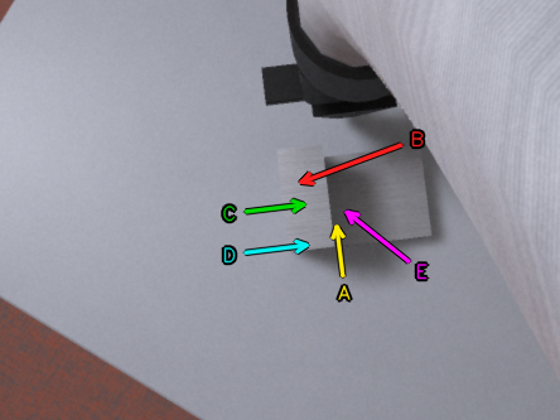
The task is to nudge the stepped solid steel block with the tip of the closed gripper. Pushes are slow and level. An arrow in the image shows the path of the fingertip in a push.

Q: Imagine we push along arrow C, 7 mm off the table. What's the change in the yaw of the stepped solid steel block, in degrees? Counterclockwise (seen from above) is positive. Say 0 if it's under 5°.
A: 0
